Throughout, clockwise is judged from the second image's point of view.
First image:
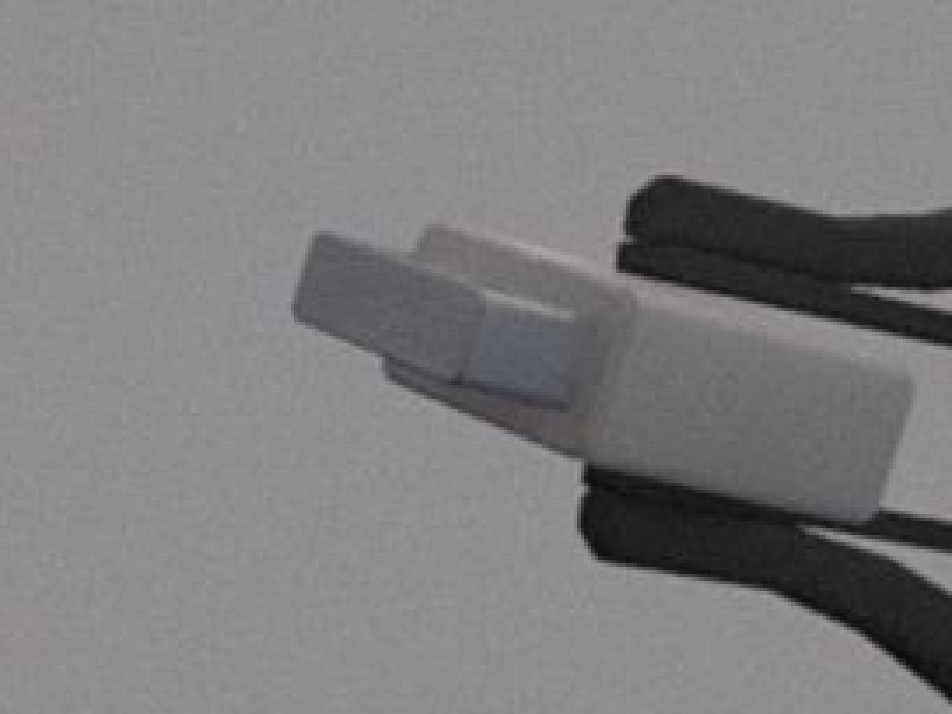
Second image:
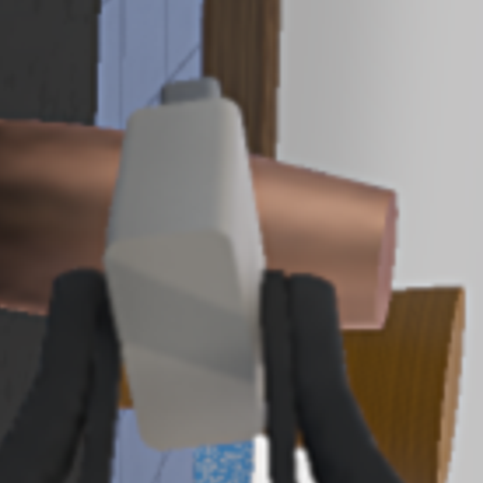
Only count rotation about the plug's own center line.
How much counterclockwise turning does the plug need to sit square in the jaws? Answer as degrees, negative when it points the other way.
-10
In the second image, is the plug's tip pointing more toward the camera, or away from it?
away
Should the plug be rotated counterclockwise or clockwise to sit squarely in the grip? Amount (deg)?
10 degrees clockwise
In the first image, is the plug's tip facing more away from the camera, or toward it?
toward
